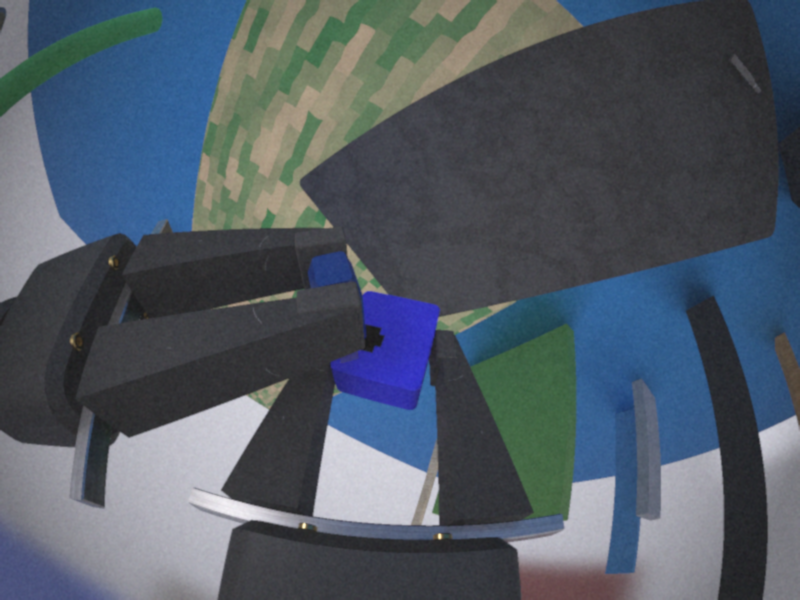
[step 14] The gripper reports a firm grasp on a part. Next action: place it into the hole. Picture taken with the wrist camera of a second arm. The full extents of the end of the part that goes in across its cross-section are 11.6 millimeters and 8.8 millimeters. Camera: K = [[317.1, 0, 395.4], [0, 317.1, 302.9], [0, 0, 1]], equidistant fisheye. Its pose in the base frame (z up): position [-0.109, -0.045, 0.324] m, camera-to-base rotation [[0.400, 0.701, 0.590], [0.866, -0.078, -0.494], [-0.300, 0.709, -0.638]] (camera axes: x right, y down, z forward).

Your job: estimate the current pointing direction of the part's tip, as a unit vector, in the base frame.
[0.90, -0.44, -0.02]
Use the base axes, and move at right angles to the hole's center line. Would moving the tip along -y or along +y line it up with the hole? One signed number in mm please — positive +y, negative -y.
5.1
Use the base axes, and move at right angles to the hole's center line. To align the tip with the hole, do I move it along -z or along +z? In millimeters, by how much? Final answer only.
-z, 7.8 mm
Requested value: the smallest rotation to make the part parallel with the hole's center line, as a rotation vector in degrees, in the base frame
[-1, -2, 0]
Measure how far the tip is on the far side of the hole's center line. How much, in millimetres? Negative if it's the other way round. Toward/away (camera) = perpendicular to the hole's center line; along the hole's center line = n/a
-4.4
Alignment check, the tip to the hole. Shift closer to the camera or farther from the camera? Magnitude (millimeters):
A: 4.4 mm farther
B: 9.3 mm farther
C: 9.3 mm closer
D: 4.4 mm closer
A
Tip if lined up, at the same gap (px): (368, 336)
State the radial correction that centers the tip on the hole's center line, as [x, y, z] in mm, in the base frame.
[2.7, 5.1, -7.8]
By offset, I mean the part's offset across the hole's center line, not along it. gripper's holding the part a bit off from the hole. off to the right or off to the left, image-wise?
to the left
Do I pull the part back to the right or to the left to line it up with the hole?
right
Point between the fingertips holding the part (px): (352, 283)
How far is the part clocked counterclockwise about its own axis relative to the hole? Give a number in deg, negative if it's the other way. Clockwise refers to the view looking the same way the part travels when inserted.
33.6
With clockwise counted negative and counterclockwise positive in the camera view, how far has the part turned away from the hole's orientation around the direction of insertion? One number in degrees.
+33.6°
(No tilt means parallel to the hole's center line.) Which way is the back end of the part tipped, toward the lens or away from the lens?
Toward the lens
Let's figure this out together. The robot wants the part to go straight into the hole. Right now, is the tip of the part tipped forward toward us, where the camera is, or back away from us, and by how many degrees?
Back away from us, 2.5 degrees.
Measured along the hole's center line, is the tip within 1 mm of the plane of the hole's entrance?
Yes
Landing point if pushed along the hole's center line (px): (346, 349)
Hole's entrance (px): (368, 337)
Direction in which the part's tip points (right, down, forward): [-0.02, 0.65, 0.76]
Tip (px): (346, 348)
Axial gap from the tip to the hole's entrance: 0.7 mm
